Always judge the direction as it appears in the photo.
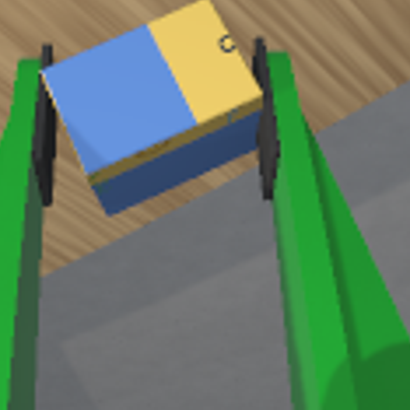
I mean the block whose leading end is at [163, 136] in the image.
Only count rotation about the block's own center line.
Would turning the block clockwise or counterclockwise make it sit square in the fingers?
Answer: Clockwise
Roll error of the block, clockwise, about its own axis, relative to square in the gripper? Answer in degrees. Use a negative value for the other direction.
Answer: -22.6
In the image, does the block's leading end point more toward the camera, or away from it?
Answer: Away
